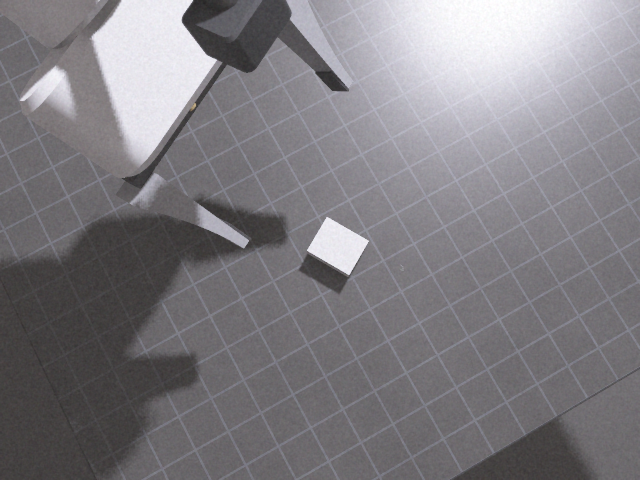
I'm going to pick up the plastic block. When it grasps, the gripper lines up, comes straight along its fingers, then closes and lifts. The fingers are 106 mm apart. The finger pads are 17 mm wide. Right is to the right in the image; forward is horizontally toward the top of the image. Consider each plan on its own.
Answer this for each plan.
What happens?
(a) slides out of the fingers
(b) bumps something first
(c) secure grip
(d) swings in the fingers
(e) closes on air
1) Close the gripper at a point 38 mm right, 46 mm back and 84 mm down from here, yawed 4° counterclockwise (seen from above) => c
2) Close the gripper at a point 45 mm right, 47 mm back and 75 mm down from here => c
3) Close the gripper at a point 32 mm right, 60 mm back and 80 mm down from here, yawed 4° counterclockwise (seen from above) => c
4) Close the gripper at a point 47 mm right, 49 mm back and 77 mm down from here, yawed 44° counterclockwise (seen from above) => a
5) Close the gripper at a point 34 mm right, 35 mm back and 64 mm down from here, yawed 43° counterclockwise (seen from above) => e
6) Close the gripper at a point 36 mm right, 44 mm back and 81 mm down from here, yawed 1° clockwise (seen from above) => c
